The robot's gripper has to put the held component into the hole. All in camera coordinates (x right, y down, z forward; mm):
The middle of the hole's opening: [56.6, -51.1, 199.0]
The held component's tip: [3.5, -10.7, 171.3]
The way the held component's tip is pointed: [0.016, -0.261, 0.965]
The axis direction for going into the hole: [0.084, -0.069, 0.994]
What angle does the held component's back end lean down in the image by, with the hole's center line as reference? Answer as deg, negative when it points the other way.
11
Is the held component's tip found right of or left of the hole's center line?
left
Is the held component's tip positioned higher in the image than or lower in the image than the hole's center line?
lower
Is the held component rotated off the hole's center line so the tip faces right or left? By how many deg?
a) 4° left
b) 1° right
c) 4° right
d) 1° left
a
